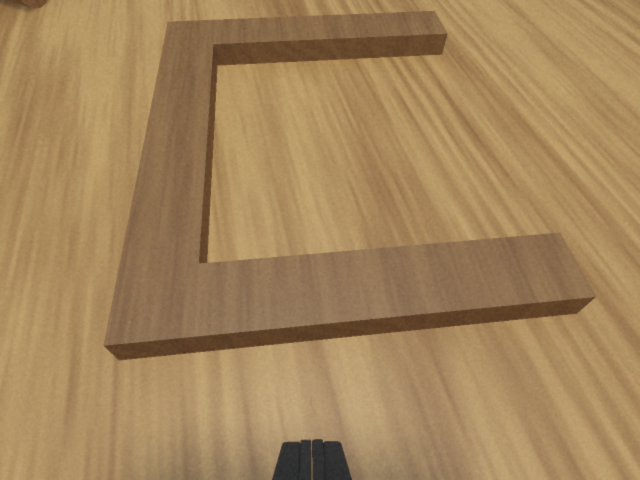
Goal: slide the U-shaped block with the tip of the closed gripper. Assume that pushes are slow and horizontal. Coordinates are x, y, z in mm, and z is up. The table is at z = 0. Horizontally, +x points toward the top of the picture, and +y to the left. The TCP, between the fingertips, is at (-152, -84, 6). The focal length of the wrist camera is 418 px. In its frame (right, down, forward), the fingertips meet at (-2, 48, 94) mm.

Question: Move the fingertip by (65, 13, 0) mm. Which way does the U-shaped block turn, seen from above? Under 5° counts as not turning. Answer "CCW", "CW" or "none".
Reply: none

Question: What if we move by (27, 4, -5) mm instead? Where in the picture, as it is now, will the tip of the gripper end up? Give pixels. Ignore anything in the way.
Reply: (297, 347)
